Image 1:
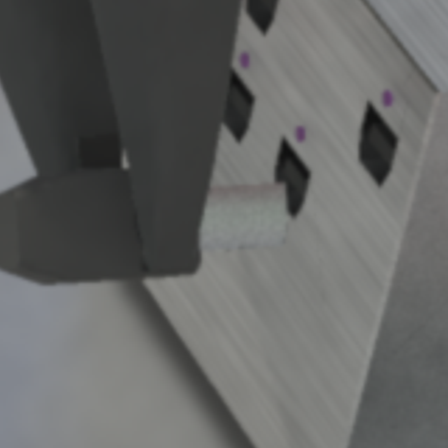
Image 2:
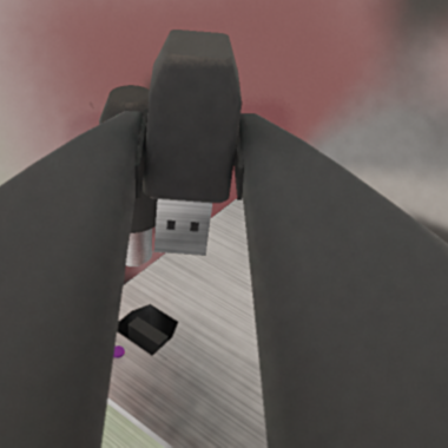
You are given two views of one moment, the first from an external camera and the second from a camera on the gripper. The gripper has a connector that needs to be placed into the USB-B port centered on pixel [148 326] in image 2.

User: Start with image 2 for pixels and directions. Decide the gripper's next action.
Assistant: Tilt the connector's rear end 3° to the left and 2° away from the viewer, pivoting on its leading end. Twist it 38° clockwise, as seen from its rear end. Move the connector 4.7 mm to the left and 6.7 mm toward the viewer. Then slide it straight in.

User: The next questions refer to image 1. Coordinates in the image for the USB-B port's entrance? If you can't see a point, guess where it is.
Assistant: (376, 146)

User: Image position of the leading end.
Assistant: (274, 215)

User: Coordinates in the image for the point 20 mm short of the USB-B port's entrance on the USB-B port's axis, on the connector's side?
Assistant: (222, 161)

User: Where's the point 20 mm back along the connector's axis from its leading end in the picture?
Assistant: (115, 225)

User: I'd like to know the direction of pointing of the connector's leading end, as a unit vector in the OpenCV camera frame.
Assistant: [0.96, -0.08, 0.26]

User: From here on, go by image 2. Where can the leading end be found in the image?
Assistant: (180, 239)

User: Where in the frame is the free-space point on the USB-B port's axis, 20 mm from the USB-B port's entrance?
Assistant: (149, 222)

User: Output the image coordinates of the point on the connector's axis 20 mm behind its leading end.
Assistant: (191, 131)

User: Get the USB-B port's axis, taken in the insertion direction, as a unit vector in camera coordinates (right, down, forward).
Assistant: [-0.03, 0.90, 0.43]

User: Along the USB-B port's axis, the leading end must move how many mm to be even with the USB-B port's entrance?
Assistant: 11.8 mm

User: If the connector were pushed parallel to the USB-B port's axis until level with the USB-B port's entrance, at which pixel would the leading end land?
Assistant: (178, 296)

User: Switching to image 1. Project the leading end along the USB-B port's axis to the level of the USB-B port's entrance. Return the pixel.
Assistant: (363, 206)

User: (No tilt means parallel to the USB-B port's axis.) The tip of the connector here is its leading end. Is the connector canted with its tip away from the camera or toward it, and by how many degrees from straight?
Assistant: Tip toward the camera, 3°
